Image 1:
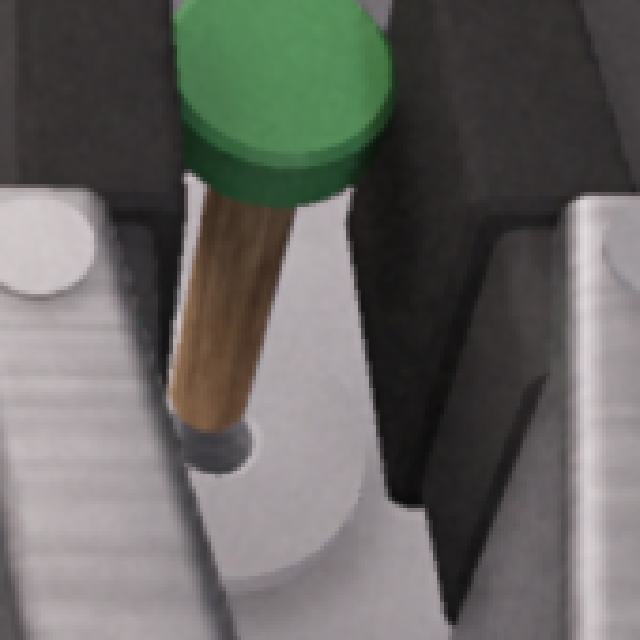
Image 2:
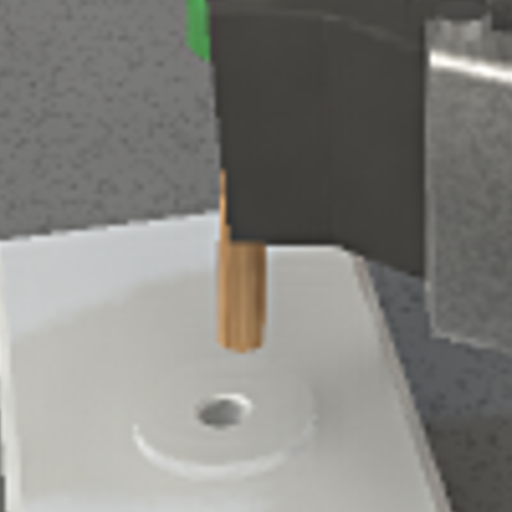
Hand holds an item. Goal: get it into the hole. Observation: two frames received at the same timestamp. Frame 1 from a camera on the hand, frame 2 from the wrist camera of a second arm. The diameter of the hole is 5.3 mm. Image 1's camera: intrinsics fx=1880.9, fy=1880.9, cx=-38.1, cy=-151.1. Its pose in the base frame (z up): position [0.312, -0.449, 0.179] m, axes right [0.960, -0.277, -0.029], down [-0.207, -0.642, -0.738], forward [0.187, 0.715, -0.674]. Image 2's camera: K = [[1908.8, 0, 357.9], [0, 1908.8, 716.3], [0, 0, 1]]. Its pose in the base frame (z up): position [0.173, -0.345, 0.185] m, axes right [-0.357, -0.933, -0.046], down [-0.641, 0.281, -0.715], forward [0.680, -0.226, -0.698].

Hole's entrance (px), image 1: (215, 436)
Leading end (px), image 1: (209, 394)
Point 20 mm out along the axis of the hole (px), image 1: (235, 262)
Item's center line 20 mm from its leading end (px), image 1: (243, 234)
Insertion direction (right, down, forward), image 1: [0.03, 0.74, 0.67]
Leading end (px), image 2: (241, 339)
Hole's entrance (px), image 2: (224, 410)
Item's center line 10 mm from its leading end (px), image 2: (242, 255)
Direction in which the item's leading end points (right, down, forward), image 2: [-0.06, 0.74, 0.67]
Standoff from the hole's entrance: 9.7 mm
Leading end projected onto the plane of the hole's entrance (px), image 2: (248, 414)
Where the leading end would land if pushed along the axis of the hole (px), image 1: (200, 473)
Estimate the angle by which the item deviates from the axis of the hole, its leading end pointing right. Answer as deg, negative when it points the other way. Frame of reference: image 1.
-3
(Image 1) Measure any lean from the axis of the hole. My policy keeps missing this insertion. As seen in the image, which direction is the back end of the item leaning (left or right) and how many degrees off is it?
Right, 3 degrees
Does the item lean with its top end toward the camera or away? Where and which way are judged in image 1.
toward
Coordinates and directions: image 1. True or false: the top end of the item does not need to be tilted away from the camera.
False
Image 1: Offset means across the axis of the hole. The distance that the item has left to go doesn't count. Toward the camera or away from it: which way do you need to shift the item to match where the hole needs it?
Away
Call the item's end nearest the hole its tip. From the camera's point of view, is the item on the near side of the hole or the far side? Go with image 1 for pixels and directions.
The near side.
